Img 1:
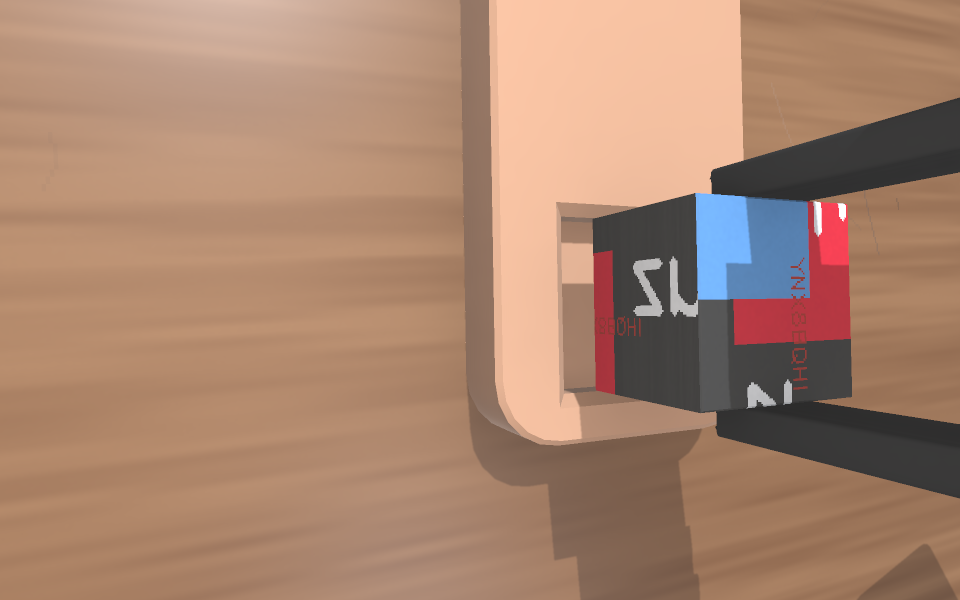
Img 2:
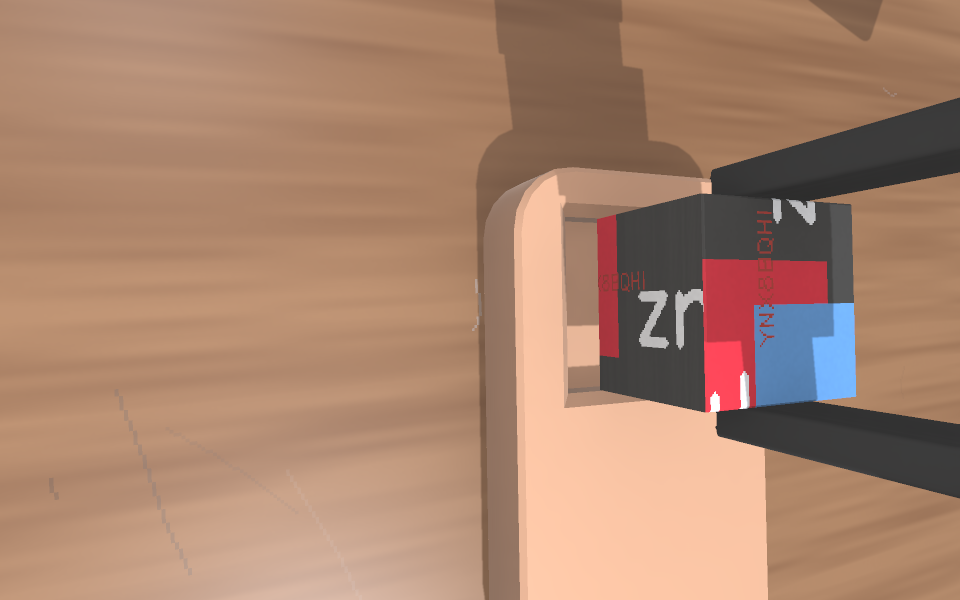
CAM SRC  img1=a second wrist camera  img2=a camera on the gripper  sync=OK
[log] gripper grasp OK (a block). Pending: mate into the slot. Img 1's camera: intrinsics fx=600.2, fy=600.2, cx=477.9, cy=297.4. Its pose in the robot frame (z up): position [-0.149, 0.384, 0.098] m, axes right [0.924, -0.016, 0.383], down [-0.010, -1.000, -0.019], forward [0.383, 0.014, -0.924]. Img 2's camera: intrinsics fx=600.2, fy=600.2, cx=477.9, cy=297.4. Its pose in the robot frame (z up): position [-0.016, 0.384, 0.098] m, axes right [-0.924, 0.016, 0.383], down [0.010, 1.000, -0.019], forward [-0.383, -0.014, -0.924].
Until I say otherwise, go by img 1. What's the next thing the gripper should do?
It's lined up and straight, so push it straight in.
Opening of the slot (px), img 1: (642, 303)
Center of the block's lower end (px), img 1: (662, 303)
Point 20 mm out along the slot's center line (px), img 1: (731, 302)
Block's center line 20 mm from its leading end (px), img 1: (761, 301)
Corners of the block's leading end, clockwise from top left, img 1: (591, 219), (722, 225), (726, 379), (594, 390)
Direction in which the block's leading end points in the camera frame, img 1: [-0.38, 0.02, 0.92]
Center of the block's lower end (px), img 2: (666, 303)
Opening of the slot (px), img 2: (646, 303)
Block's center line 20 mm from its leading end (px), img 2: (765, 301)
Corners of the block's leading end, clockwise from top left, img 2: (596, 219), (726, 225), (729, 379), (599, 389)
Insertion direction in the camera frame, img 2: [-0.38, 0.02, 0.92]
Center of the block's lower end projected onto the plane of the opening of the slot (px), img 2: (646, 303)
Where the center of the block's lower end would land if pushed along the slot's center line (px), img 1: (642, 303)
